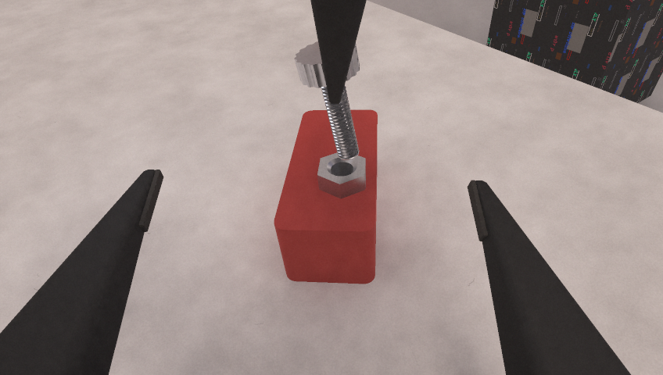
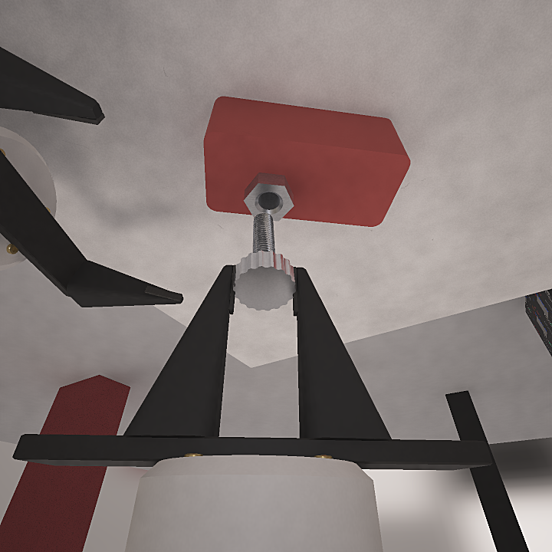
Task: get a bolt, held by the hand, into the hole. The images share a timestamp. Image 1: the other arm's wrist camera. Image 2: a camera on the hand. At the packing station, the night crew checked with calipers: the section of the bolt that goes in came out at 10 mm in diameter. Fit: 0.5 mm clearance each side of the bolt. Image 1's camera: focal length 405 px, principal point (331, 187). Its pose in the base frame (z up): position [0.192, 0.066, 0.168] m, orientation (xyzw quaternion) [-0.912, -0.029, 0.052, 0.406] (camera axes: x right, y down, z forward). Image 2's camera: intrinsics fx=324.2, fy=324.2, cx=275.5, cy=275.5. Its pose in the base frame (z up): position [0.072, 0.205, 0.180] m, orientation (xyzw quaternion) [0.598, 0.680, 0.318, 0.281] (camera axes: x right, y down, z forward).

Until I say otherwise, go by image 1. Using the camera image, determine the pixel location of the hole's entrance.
(341, 166)
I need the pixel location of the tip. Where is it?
(348, 154)
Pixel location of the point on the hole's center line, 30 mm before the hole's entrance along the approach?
(338, 111)
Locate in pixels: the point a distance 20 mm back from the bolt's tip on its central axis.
(339, 116)
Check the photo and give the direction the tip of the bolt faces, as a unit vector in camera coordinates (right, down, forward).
[0.21, 0.75, 0.62]
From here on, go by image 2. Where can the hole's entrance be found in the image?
(269, 203)
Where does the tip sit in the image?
(263, 220)
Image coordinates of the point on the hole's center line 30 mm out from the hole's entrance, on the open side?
(267, 245)
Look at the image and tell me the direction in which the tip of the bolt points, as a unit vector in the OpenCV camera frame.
[-0.04, -0.67, 0.74]
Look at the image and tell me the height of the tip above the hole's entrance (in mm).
9.0 mm
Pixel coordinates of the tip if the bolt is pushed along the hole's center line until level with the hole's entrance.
(263, 208)
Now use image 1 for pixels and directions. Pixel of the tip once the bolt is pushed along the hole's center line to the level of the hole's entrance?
(349, 169)
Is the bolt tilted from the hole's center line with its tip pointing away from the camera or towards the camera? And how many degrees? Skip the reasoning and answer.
Towards, 2°
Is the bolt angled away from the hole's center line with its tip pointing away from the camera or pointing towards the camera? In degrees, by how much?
Towards, 2°
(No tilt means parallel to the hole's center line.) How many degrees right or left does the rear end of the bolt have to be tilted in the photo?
8° right.
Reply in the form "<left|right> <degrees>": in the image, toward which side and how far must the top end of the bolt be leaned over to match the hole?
right 8
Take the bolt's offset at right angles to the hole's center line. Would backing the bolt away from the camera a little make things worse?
No
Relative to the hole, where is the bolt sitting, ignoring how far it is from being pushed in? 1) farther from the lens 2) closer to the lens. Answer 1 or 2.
2
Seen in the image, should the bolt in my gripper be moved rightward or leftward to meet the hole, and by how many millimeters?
Leftward, 3.5 mm
